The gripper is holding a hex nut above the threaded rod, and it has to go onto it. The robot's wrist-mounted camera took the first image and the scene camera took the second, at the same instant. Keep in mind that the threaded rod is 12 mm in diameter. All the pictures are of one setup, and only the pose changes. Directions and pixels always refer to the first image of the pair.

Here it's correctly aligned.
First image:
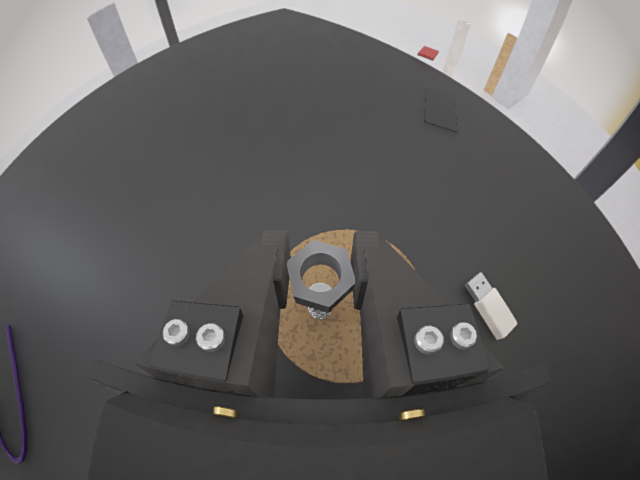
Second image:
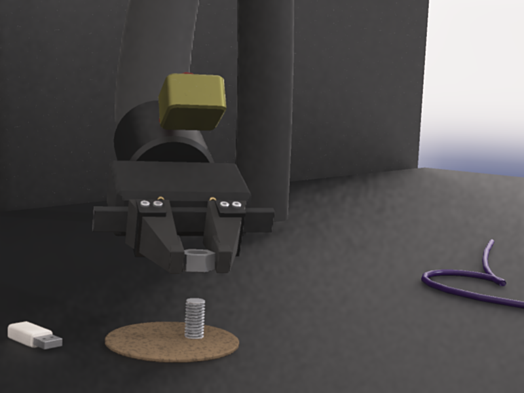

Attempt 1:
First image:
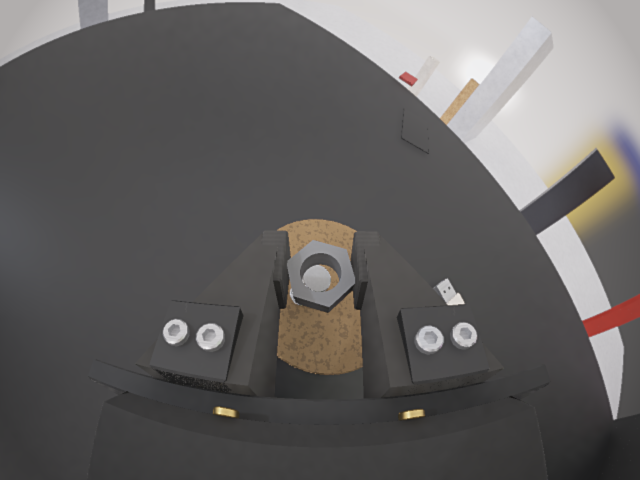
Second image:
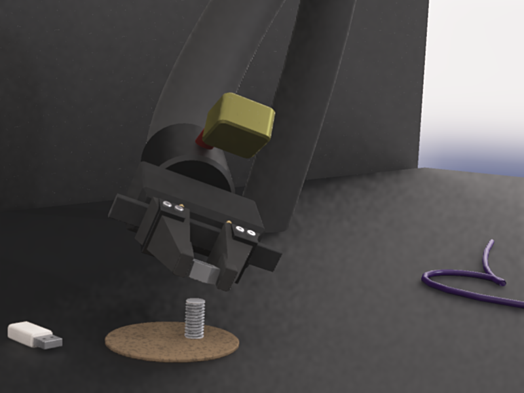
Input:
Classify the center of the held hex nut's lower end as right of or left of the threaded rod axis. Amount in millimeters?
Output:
left, 2.6 mm
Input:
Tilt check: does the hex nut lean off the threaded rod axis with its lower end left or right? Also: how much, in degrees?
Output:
right, 18 degrees
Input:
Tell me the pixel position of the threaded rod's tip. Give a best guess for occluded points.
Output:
(317, 278)
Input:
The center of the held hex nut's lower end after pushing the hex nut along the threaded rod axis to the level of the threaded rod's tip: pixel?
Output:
(310, 291)
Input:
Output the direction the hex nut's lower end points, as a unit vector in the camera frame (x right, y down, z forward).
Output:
[0.00, 0.46, 0.89]

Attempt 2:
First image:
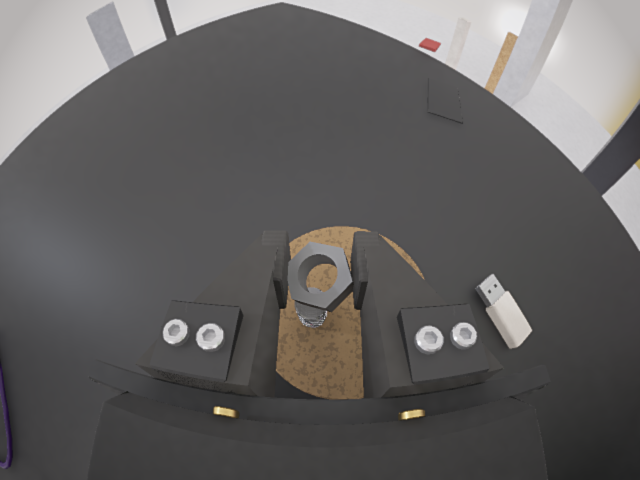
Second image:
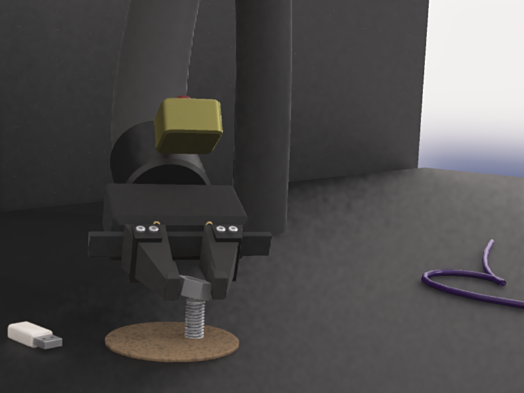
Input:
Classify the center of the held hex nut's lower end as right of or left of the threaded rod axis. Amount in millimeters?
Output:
right, 4.5 mm
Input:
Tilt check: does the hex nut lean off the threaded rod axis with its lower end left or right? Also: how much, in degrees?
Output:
right, 13 degrees
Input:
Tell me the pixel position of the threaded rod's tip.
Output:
(311, 302)
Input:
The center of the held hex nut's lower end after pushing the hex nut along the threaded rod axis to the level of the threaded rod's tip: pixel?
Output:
(324, 284)
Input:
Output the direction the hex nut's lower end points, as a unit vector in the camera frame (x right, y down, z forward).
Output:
[0.23, 0.40, 0.89]

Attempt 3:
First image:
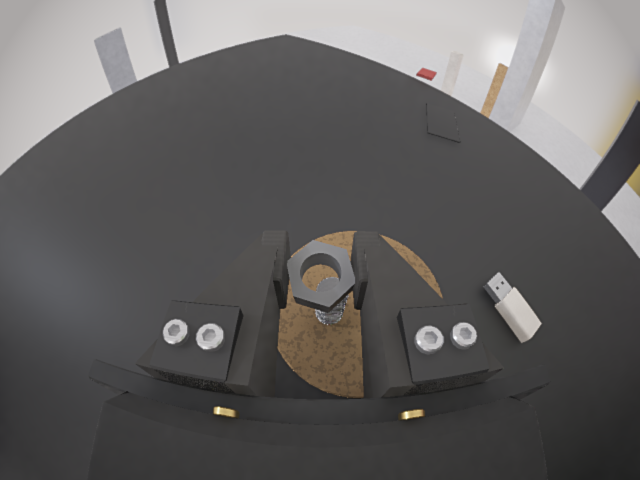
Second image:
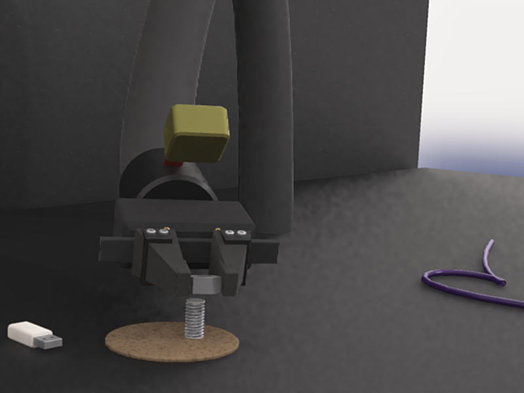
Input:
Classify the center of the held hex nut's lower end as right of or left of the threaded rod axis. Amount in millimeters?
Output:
left, 4.4 mm
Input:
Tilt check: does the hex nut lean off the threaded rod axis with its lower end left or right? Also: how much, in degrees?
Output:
0 degrees
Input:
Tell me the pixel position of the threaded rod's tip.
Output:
(332, 291)
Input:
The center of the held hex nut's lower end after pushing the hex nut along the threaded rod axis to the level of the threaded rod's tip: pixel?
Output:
(320, 287)
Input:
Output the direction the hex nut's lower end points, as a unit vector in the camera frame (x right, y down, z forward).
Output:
[0.00, 0.46, 0.89]
